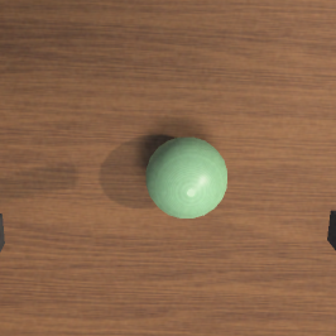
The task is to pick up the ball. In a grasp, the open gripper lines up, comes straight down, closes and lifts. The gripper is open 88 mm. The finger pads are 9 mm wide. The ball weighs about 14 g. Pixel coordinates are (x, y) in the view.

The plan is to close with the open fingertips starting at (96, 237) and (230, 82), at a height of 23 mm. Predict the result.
It slips out of the fingers as they lift.
